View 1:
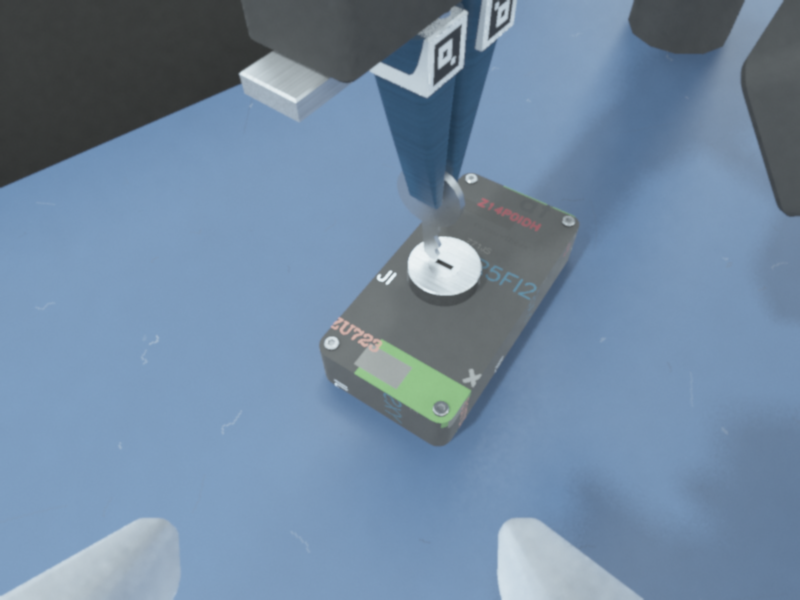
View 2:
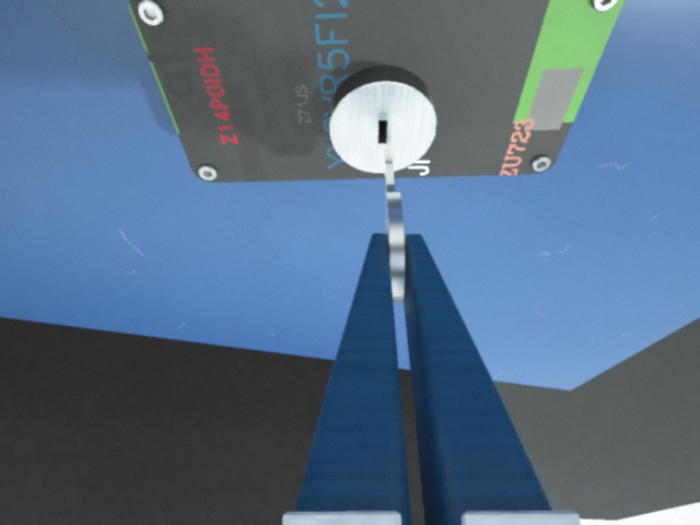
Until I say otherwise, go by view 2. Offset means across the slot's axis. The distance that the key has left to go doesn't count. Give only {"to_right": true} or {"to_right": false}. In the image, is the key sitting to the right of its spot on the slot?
{"to_right": true}
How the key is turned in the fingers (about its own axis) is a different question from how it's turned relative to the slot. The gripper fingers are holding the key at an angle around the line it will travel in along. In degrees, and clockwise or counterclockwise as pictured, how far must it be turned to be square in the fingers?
5.9 degrees, clockwise
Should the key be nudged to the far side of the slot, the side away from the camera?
No
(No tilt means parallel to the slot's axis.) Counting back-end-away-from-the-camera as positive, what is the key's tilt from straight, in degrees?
4.8 degrees
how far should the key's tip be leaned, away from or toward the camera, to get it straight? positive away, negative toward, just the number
+4.8°
